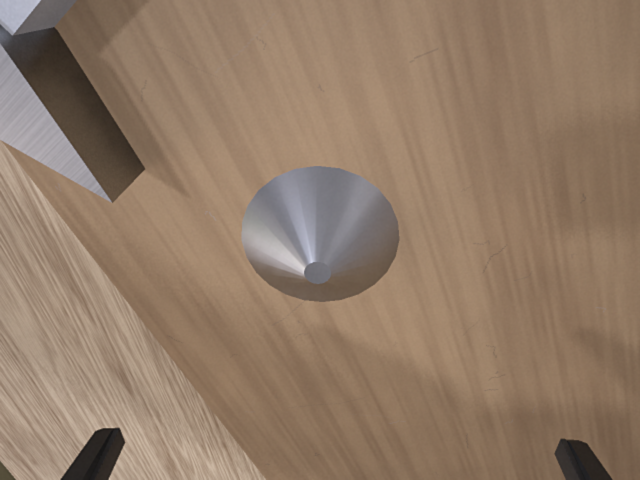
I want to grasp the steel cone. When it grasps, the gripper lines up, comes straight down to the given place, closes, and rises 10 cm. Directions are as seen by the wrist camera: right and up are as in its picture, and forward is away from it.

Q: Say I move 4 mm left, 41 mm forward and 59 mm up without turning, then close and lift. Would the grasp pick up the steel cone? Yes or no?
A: No
